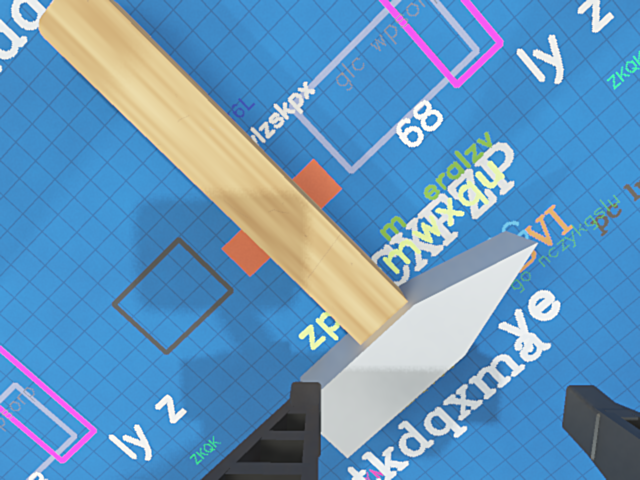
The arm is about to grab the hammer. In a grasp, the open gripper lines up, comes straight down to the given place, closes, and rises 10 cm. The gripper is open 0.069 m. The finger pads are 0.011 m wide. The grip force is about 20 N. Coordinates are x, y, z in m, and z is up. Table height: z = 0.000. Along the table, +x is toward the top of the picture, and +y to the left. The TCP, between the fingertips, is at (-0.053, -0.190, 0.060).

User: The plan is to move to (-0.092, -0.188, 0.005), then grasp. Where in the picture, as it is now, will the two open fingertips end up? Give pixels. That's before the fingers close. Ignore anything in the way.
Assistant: (315, 416) and (477, 418)

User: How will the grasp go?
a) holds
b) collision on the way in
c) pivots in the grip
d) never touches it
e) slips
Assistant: e
